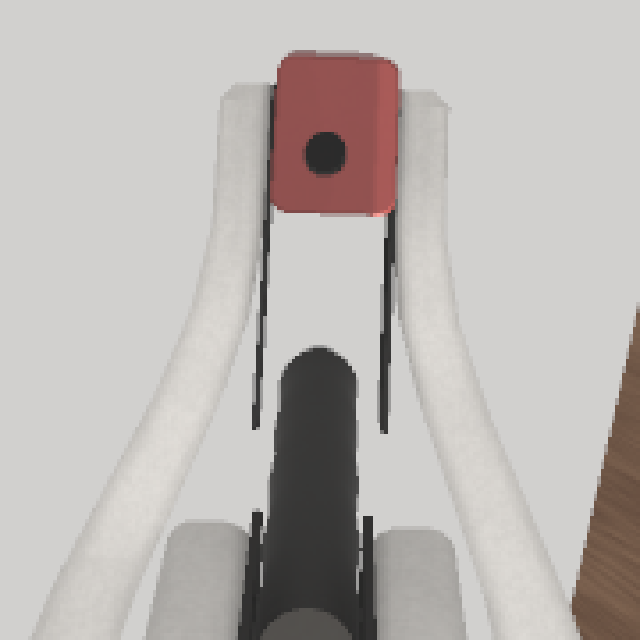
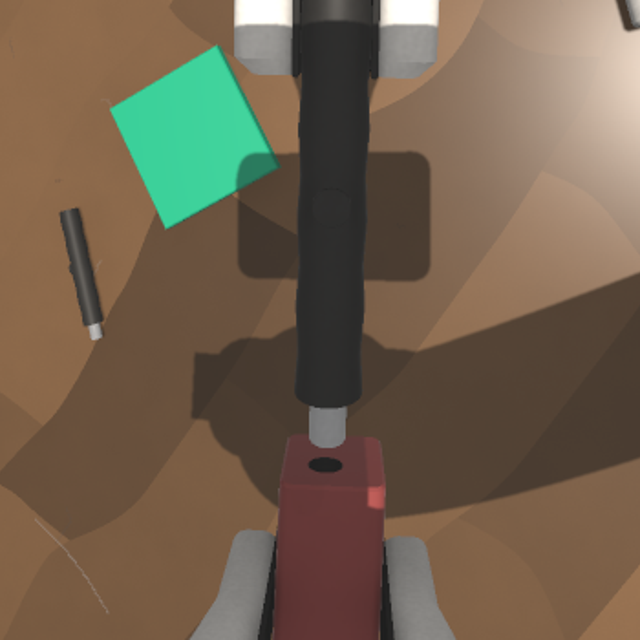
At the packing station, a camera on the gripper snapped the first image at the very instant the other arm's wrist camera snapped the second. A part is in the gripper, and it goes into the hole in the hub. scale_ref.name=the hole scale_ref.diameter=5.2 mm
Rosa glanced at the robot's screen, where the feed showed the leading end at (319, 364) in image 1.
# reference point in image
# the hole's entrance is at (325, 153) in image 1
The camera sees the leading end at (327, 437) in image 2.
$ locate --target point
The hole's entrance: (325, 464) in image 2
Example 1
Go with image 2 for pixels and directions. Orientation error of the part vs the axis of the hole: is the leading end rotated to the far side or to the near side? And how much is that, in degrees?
far side, 10°

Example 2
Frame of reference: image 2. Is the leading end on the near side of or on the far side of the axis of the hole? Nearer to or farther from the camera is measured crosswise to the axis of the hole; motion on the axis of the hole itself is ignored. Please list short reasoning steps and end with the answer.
Leading end at (327, 437), hole at (325, 464)
Gap along the axis ≈ 12.8 mm
Pushed straight in, it lands at (322, 542)
Its miss has a component of 76.6 px to the near side
Scale that way ≈ 3.55 px/mm
Offset = 76.6 / 3.55 = 21.6 mm
=> near side

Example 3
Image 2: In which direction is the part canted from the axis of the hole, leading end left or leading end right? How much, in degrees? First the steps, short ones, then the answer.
Leading end at (327, 437)
50 mm back along its center line: (336, 38)
If it were straight, that would be at (344, 39)
The difference has a component of 8.1 px left
At about 8.22 px/mm, that's 8.1 / 8.22 = 1.0 mm
Its tail end leans asin(1.0 / 50) = 1° that way, so its leading end points right
=> right, 1°
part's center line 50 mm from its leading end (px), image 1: (307, 618)
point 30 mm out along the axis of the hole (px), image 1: (329, 176)
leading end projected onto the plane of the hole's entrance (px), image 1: (318, 342)

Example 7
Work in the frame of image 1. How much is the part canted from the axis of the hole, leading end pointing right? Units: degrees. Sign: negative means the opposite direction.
+1

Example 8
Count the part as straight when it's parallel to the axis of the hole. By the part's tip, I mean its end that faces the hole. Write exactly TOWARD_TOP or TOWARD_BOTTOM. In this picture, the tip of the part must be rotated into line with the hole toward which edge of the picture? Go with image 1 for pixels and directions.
TOWARD_BOTTOM

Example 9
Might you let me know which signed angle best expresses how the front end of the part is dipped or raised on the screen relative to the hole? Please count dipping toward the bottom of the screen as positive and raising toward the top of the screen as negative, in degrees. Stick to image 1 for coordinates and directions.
-10°

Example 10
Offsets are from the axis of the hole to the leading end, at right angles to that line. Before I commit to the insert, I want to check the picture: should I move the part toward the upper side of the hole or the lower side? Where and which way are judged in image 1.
Move it toward the upper side in the picture.

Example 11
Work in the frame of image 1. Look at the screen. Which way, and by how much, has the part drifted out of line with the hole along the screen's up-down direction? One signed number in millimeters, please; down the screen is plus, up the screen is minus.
+21.6 mm
